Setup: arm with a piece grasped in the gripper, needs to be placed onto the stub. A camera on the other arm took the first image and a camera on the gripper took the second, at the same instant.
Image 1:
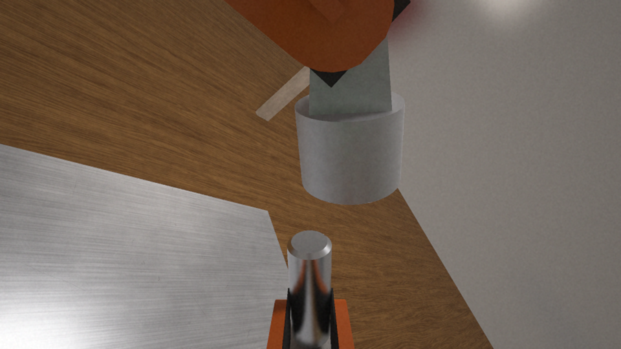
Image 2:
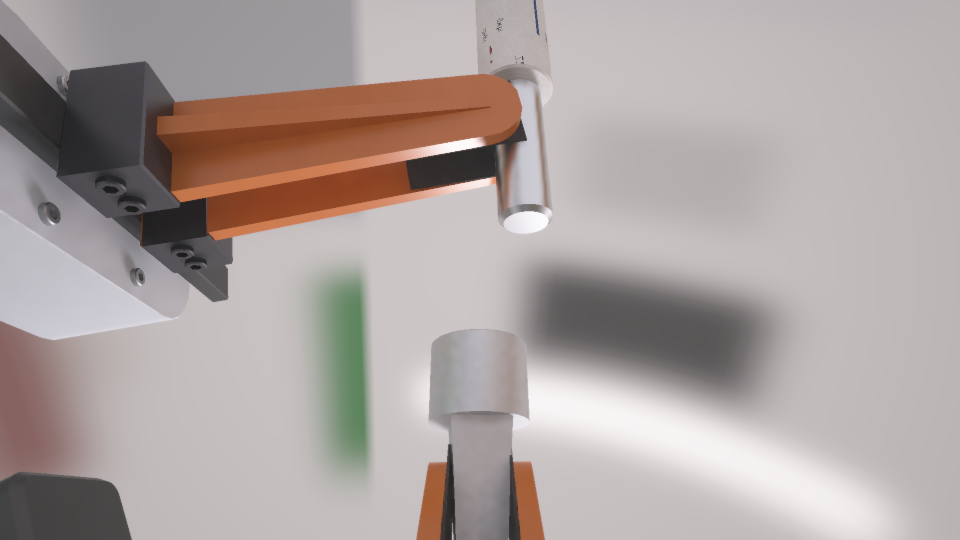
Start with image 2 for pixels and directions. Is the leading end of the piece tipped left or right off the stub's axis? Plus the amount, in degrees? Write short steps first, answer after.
Leading end at x=478, y=346
30 mm back along its center line: x=479, y=475
If it were straight, that would be at x=482, y=476
The difference has a component of 2.9 px left
At about 4.53 px/mm, that's 2.9 / 4.53 = 0.6 mm
Its tail end leans asin(0.6 / 30) = 1° that way, so its leading end points right
=> right, 1°
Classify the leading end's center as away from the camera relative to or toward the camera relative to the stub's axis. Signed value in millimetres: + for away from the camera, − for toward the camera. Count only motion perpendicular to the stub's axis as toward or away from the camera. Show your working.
Image 2: leading end at x=478, y=346, stub at x=525, y=222
Image 1: leading end at x=350, y=178, stub at x=309, y=241
Let g be the gap along the axis, d the offset away from image 2's camera, and s the offset to the right in image 2
s ≈ -13.3 mm
In image 2 it looks 29.0 mm out along the axis: 0.87 g + 0.49 d + 0.03 s = 29.0
In image 1 it looks 10.1 mm across the axis (right is positive): 1.0 d - 0.07 s = 10.1
Solving: g = 28.6 mm, d = 9.2 mm
=> 9.2
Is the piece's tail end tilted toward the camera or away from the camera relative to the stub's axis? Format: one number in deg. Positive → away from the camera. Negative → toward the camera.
-4
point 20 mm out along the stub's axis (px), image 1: x=308, y=184
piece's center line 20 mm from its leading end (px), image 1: x=348, y=96
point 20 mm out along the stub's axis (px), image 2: x=531, y=297
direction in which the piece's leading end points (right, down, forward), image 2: [-0.01, -0.88, 0.47]
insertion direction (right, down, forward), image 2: [-0.03, -0.91, 0.42]
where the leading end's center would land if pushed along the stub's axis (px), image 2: x=475, y=242
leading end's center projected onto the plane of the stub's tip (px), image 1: x=346, y=269
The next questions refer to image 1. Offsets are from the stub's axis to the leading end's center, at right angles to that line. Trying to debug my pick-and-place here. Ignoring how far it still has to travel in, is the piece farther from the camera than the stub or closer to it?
Closer
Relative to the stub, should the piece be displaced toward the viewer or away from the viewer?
Away from the viewer
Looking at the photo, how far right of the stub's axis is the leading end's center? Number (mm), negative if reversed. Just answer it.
10.9
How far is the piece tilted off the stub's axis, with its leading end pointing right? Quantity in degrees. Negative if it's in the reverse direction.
3
